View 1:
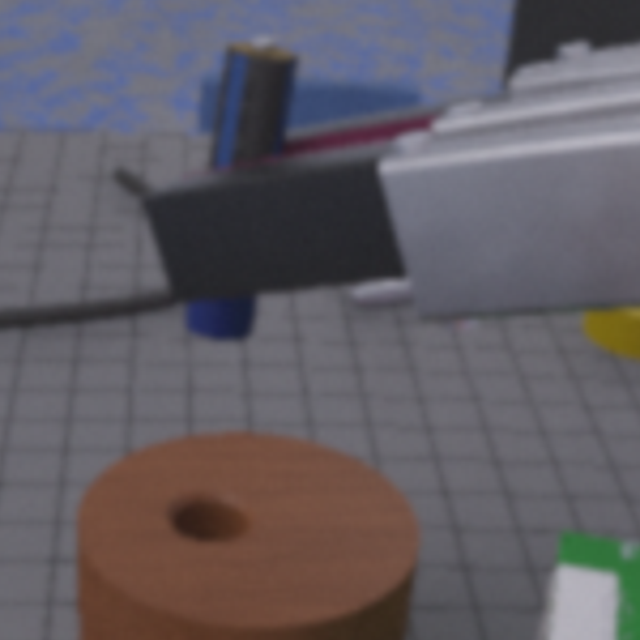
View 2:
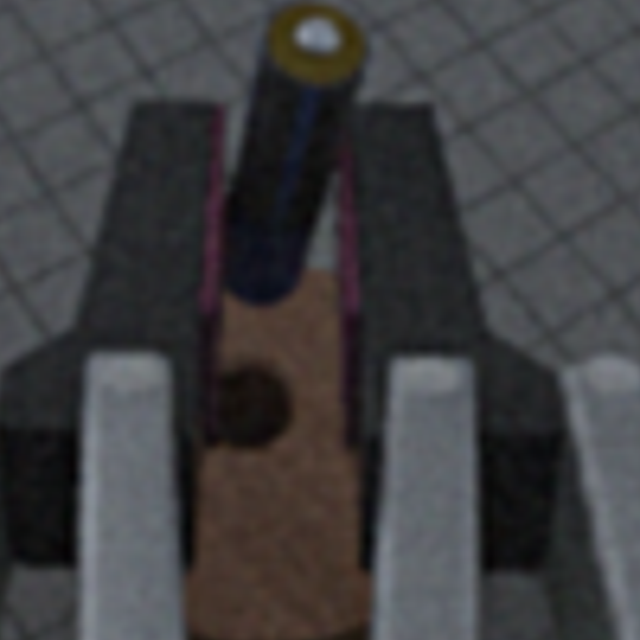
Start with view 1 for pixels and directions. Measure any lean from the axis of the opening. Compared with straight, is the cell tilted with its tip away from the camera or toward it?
It's tilted with its tip toward the camera.
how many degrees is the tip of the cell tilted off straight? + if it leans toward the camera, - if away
+5.9°
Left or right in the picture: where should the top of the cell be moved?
Left
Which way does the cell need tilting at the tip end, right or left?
Right
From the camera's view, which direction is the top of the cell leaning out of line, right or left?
Right
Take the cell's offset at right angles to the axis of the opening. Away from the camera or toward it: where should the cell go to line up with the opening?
Toward it
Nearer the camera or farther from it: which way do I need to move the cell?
Nearer the camera.
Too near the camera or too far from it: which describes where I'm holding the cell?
Too far from it.
